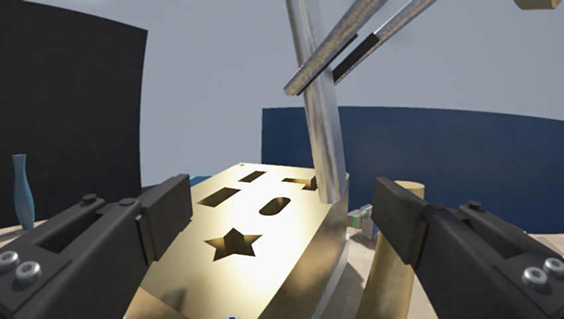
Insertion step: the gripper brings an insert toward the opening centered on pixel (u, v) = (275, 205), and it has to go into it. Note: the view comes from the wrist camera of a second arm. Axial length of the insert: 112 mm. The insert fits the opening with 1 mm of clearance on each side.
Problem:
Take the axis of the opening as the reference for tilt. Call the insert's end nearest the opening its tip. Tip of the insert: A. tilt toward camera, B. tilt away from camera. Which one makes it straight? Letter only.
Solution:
A

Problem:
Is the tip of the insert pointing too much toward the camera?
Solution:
No

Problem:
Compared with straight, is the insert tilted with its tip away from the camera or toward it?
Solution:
It's tilted with its tip away from the camera.

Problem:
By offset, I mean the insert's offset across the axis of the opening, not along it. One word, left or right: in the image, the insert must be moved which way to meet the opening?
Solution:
left

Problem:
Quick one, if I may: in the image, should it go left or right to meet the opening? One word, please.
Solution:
left

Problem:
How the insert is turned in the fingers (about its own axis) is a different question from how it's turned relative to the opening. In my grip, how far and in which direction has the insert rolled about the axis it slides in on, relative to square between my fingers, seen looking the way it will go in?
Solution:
15° counterclockwise

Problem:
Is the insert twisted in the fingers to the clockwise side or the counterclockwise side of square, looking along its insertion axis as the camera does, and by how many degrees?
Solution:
the counterclockwise side, 15 degrees

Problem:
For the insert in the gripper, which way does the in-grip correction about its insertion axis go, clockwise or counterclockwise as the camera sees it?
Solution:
clockwise

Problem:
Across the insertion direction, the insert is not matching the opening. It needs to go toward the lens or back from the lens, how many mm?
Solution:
Back from the lens, 11.3 mm.

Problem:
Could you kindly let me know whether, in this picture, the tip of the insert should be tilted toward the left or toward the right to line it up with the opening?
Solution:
The tip should be tilted toward the left.

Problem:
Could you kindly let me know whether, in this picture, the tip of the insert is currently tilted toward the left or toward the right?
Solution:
The tip is tilted toward the right.
